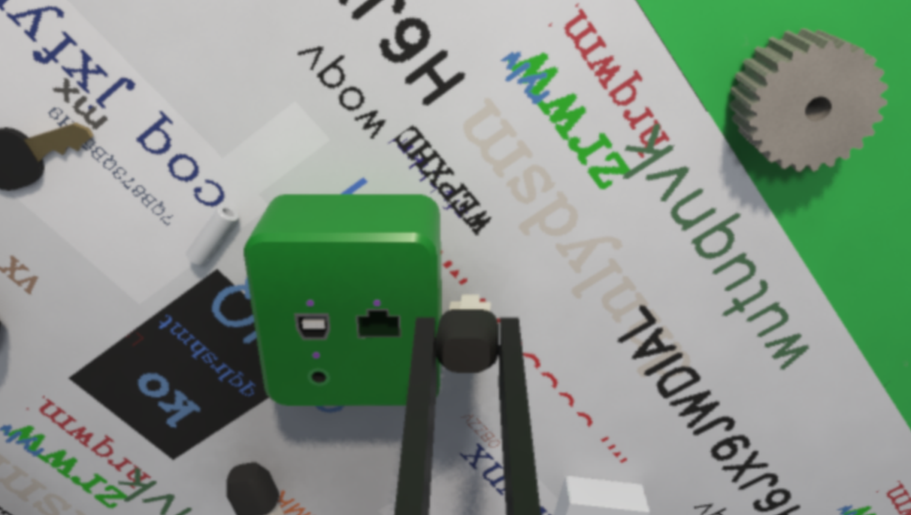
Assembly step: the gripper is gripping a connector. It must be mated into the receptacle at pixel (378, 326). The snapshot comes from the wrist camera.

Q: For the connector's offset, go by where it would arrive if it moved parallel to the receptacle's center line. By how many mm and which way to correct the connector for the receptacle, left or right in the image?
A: 26.7 mm left

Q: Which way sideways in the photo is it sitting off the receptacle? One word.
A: right

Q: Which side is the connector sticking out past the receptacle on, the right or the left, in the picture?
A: right

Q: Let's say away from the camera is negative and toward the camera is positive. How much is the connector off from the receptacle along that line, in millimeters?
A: +9.1 mm

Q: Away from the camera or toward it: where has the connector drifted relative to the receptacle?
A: Toward it

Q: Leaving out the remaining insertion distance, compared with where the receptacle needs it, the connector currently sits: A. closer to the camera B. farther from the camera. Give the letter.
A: A

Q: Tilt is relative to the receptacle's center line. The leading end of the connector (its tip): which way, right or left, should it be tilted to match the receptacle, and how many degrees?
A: Left, 4°

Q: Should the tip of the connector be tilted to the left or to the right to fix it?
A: The tip should be tilted to the left.

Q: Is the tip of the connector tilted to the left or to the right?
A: The tip is tilted to the right.

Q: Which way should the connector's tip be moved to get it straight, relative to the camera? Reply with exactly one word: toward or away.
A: toward

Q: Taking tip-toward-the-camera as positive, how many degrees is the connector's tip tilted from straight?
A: -16 degrees

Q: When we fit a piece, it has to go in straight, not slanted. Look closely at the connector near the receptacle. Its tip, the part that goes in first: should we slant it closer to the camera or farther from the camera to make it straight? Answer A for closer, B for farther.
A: A
